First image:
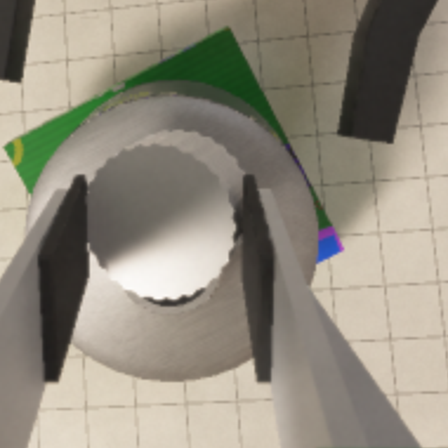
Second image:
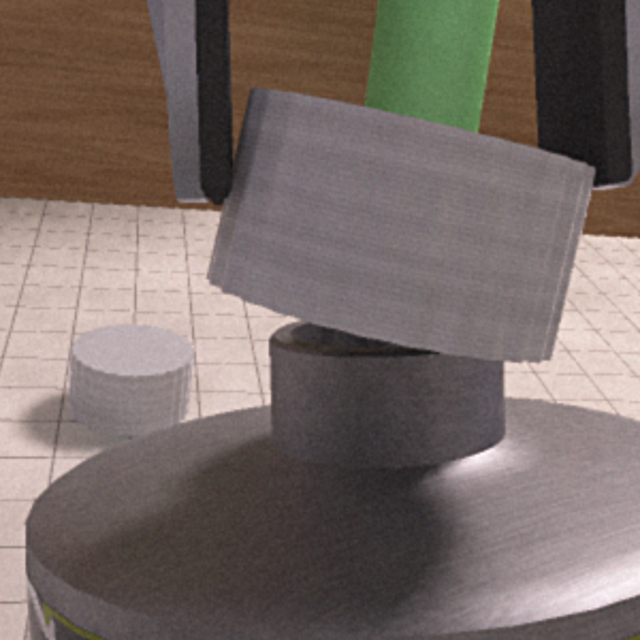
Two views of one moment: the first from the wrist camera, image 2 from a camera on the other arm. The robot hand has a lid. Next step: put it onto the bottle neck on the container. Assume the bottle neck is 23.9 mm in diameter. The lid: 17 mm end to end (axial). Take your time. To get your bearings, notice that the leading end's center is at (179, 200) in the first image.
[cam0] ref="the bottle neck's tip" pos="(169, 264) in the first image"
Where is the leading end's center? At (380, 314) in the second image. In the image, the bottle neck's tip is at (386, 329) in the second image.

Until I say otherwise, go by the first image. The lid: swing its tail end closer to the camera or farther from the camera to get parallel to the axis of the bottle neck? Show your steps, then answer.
Leading end at (179, 200)
10 mm back along its center line: (166, 213)
If it were straight, that would be at (179, 213)
The difference has a component of 1.3 px farther from the camera
At about 4.86 px/mm, that's 1.3 / 4.86 = 0.3 mm
Its tail end leans asin(0.3 / 10) = 2° that way, so its leading end points closer to the camera
Answer: closer

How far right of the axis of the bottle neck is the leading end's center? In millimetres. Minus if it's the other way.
1.2

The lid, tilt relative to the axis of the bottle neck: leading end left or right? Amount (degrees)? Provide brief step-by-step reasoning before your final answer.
Leading end at (179, 200)
10 mm back along its center line: (166, 213)
If it were straight, that would be at (179, 213)
The difference has a component of 12.6 px left
At about 4.99 px/mm, that's 12.6 / 4.99 = 2.5 mm
Its tail end leans asin(2.5 / 10) = 14° that way, so its leading end points right
Answer: 14° right

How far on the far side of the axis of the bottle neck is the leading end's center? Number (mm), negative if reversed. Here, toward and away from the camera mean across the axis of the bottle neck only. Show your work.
The first image: leading end at (179, 200), bottle neck at (169, 264)
The second image: leading end at (380, 314), bottle neck at (386, 329)
Let g be the gap along the axis, d the offset away from the first image's camera, and s the offset to the right in the first image
s ≈ 1.2 mm
In the first image it looks -13.4 mm out along the axis: 0.32 g + 0.95 d - 0.01 s = -13.4
In the second image it looks 1.3 mm out along the axis: 0.98 g + 0.18 d - 0.01 s = 1.3
Solving: g = 4.2 mm, d = -15.5 mm
Answer: -15.5

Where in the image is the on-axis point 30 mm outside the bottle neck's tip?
(165, 318)

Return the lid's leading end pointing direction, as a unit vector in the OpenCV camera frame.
[0.25, -0.14, 0.96]

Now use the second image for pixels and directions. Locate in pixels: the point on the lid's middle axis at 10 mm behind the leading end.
(406, 204)

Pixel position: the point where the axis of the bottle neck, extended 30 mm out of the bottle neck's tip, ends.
(379, 34)

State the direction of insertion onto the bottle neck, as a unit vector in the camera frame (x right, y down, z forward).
[0.02, 1.00, 0.05]

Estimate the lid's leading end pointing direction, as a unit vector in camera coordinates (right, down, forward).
[-0.23, 0.97, 0.00]

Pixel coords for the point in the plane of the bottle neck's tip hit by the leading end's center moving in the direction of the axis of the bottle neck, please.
(381, 360)

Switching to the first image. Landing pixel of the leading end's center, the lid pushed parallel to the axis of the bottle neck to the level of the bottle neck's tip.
(180, 196)

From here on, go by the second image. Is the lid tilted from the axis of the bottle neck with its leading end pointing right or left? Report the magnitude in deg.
15° left
